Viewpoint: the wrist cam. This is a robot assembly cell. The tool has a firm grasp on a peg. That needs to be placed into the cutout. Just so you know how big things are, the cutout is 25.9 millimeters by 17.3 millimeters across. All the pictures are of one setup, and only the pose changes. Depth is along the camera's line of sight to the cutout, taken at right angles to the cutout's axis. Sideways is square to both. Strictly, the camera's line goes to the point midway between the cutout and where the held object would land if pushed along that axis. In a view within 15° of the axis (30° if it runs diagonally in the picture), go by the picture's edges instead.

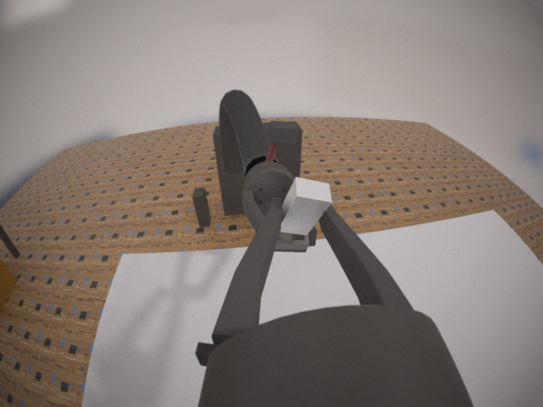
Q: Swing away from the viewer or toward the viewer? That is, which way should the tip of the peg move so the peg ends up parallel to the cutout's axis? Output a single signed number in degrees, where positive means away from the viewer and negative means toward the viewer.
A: 8.5

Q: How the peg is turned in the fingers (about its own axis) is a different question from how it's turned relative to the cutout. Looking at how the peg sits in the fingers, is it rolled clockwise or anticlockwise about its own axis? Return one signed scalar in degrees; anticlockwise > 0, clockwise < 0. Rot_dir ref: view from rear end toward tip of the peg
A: 0.7

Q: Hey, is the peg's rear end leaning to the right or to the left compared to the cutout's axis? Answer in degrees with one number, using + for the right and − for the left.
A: 12.1

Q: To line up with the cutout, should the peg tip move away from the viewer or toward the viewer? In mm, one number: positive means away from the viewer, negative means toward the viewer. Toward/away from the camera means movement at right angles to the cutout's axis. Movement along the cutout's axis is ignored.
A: 2

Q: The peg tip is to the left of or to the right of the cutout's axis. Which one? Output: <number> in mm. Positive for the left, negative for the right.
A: -1
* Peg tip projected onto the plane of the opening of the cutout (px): (290, 233)

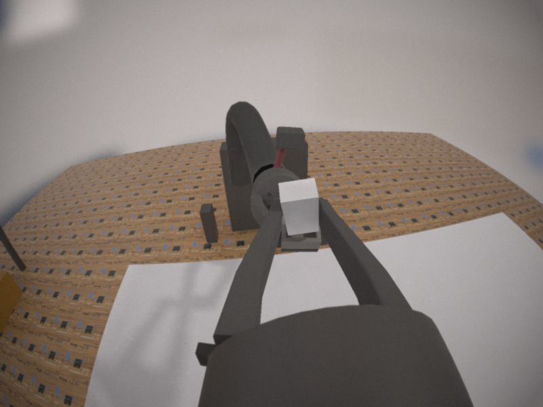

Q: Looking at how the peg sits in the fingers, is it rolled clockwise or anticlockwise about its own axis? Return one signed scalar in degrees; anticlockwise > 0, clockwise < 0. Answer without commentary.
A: 5.5

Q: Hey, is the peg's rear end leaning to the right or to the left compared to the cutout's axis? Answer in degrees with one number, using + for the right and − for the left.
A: -7.8

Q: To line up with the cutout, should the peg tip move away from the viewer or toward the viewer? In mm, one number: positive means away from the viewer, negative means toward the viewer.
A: 2

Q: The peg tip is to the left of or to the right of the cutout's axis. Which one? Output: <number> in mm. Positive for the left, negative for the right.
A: 0
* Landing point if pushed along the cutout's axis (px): (301, 230)

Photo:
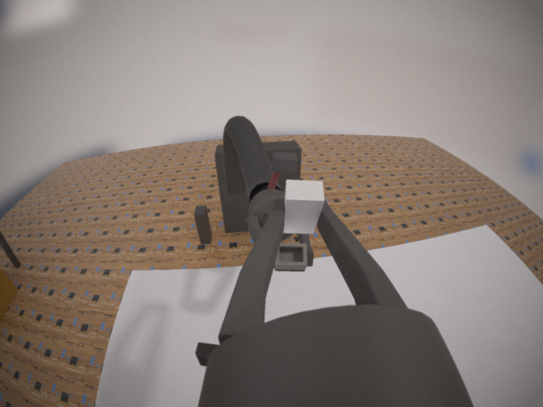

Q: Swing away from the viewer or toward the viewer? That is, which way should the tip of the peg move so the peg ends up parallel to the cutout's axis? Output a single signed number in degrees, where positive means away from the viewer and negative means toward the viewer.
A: 0.0

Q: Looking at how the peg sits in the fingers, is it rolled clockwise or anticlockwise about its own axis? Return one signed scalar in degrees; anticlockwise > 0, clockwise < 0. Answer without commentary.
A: 0.0

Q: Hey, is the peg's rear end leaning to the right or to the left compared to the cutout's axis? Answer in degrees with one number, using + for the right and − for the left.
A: 0.0

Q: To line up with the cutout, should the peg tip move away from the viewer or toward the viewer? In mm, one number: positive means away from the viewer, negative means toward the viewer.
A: 0

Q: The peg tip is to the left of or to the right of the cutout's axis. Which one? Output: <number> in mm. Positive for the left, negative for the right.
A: 0
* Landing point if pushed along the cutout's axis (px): (291, 253)

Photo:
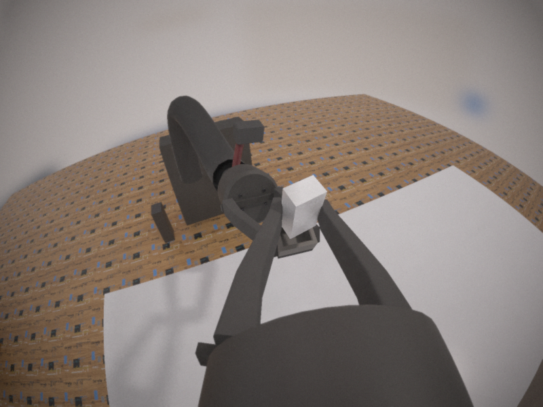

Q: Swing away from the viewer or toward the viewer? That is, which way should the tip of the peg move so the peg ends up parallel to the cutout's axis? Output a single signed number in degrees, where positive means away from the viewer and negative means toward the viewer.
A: 3.2

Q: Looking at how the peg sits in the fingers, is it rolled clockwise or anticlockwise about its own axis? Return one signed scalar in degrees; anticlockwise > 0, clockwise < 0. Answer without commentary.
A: 31.3

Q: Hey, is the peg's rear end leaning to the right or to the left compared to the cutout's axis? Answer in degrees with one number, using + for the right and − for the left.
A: -4.9

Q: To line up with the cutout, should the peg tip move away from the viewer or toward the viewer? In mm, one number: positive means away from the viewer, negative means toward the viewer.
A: -3
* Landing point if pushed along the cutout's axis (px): (295, 230)

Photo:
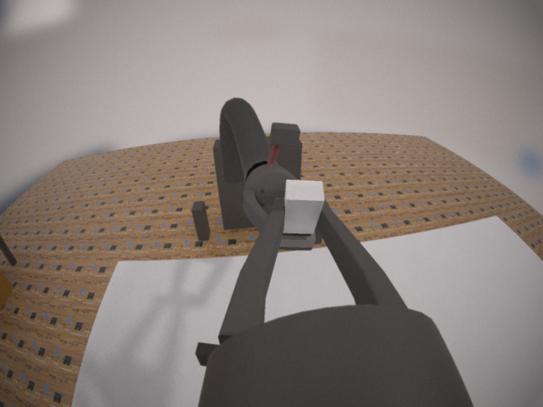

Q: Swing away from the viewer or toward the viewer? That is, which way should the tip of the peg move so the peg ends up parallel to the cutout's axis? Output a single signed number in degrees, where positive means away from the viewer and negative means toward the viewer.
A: 0.0

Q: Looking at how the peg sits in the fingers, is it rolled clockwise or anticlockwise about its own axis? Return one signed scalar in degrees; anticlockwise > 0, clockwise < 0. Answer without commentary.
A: 0.0

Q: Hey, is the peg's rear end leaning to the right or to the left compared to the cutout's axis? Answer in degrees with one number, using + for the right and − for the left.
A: 0.0

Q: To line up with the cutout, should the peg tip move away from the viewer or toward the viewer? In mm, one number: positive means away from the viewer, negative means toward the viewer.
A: -1

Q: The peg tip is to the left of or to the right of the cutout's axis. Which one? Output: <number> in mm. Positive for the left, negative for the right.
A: -2
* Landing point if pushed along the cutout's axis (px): (297, 225)
